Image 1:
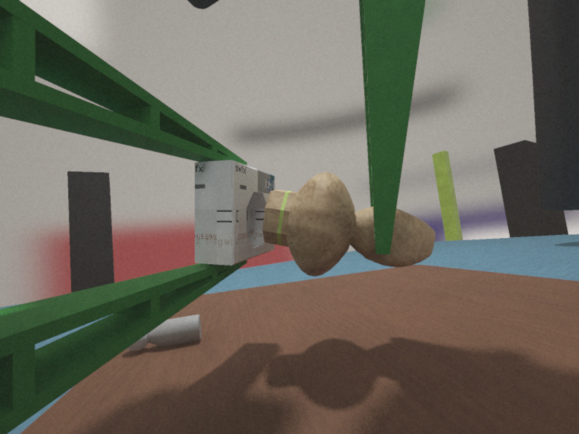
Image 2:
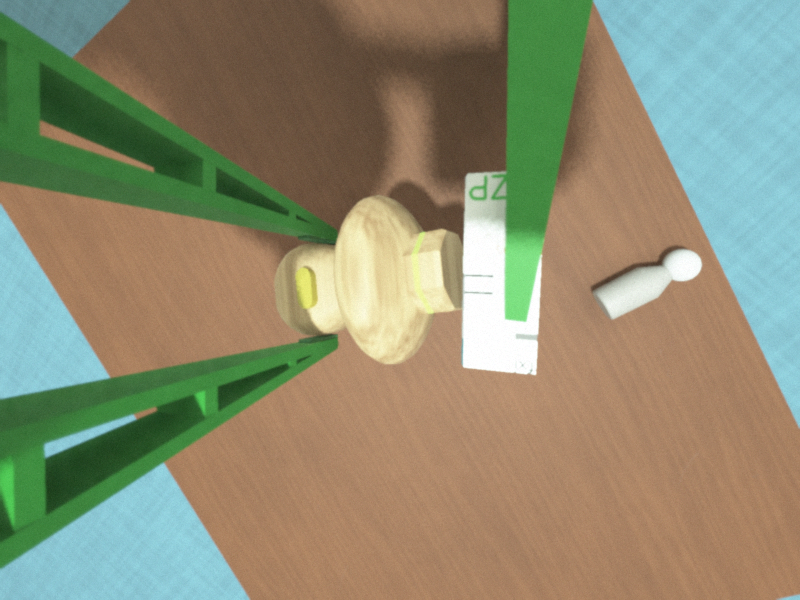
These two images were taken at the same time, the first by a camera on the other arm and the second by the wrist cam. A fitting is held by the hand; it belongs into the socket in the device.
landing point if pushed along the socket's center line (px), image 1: x=258, y=215
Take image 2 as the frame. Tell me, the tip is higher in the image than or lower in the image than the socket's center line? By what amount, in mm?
0.2 mm lower
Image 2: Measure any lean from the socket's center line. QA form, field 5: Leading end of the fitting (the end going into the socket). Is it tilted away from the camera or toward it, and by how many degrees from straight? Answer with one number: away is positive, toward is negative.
-10°
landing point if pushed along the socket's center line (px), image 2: x=475, y=270
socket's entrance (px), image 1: x=258, y=219
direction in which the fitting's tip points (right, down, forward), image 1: [-0.98, -0.16, 0.13]
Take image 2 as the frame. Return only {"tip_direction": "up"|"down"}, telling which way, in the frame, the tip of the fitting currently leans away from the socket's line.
{"tip_direction": "up"}
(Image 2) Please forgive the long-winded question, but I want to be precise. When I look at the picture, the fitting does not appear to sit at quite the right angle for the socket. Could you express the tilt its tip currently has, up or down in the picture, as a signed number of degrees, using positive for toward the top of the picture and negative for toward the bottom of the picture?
+9°
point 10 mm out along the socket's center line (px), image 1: x=280, y=219
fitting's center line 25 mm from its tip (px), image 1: x=328, y=224
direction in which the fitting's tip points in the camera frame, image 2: [0.87, -0.10, -0.48]
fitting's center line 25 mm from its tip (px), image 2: x=379, y=281
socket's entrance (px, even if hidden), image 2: x=476, y=269
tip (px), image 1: x=269, y=215
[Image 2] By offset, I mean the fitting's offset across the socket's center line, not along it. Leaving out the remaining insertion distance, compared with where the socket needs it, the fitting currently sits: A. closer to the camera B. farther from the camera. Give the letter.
A
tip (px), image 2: x=456, y=270
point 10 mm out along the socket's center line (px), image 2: x=440, y=269
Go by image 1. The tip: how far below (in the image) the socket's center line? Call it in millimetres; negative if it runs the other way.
-1.9
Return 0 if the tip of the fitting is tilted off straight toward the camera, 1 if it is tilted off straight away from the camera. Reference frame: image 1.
0
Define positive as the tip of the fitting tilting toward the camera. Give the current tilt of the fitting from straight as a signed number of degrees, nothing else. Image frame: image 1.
10
